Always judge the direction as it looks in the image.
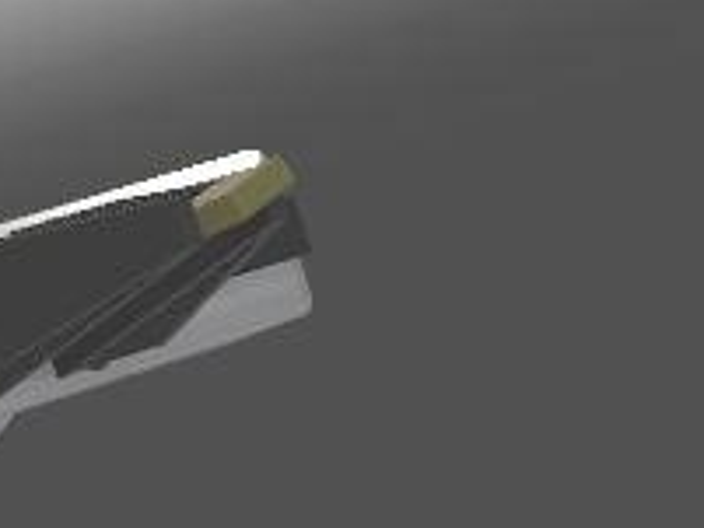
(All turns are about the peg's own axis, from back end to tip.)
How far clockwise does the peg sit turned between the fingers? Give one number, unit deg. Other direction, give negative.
-19

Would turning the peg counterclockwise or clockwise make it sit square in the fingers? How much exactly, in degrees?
19 degrees clockwise
